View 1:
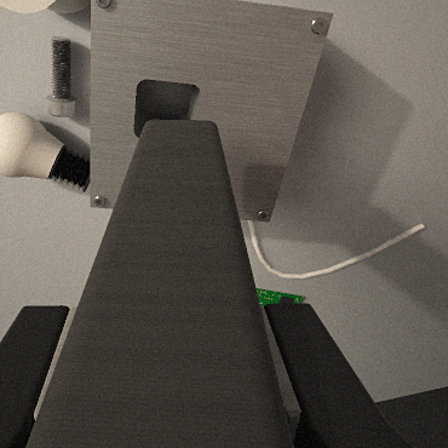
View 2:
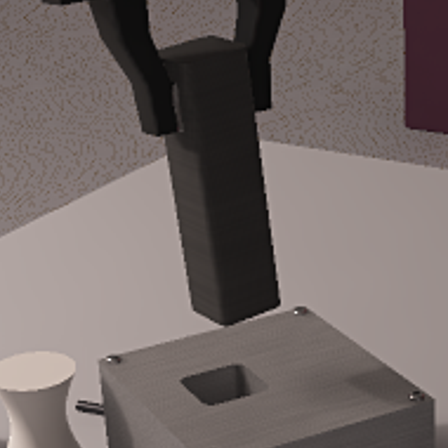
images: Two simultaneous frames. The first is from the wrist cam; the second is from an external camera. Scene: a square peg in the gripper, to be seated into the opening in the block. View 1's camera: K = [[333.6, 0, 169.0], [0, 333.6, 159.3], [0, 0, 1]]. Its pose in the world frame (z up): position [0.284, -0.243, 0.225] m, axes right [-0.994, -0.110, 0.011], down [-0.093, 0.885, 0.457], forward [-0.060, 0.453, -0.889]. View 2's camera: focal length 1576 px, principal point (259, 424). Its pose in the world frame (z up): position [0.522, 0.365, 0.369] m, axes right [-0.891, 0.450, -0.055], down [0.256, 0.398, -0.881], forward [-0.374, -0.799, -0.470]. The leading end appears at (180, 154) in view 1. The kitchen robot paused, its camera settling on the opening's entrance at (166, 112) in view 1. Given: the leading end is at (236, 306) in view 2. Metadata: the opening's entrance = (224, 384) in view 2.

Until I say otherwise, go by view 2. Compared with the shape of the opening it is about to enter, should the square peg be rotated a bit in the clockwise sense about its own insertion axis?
Yes

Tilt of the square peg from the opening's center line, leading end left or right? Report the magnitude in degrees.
right, 4°

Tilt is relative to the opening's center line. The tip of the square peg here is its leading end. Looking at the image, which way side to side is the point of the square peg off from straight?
Right

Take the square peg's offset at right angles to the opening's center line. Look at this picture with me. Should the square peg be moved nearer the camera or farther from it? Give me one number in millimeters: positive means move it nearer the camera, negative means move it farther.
-1.6 mm

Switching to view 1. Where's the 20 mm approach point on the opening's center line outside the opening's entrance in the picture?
(166, 127)

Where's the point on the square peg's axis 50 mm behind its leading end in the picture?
(176, 230)

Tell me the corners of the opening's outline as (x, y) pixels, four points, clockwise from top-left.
(137, 78), (202, 85), (192, 144), (133, 138)

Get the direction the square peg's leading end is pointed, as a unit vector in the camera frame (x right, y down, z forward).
[0.05, -0.42, 0.91]

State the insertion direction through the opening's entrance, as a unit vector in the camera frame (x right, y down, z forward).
[-0.01, -0.46, 0.89]

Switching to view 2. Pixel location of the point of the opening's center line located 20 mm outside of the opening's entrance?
(221, 341)

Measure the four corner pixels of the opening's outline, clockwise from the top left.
(176, 379), (240, 362), (273, 388), (206, 407)

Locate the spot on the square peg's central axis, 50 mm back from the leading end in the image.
(219, 193)

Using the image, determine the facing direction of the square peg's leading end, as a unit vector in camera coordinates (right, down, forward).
[0.13, 0.87, 0.47]

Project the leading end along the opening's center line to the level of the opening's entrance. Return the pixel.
(241, 384)

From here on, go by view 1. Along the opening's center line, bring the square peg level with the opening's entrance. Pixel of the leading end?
(177, 122)

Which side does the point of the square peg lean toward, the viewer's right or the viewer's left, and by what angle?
The viewer's right, 3°

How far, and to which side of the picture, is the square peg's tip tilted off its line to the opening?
3° to the right
